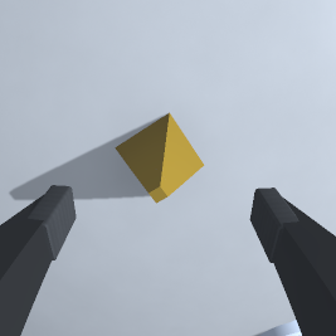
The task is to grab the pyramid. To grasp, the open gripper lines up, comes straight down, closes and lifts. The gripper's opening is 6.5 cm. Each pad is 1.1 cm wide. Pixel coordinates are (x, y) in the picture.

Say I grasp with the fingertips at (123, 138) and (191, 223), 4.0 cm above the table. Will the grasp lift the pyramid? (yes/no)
yes
